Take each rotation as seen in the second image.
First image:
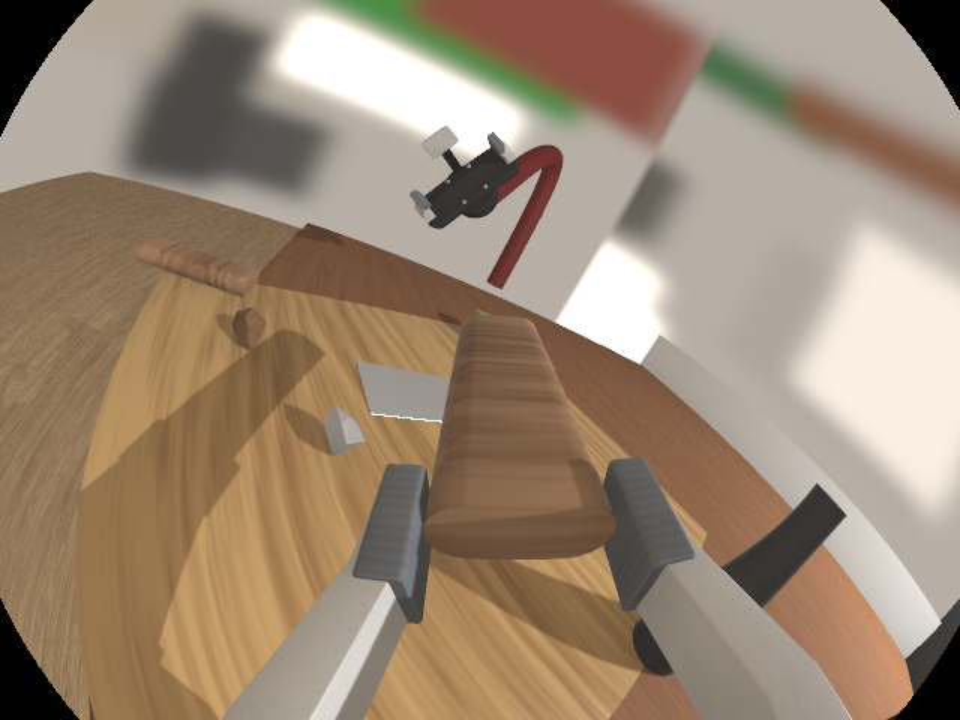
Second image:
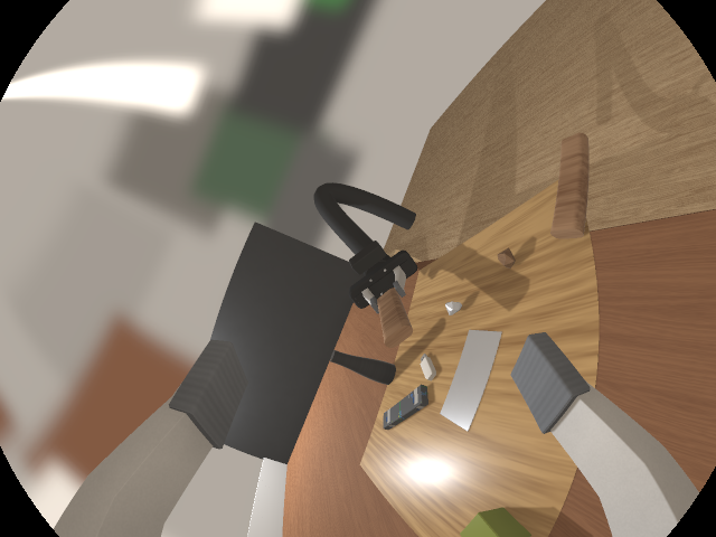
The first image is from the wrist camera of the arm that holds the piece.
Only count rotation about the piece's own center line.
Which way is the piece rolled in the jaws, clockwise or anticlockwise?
Anticlockwise
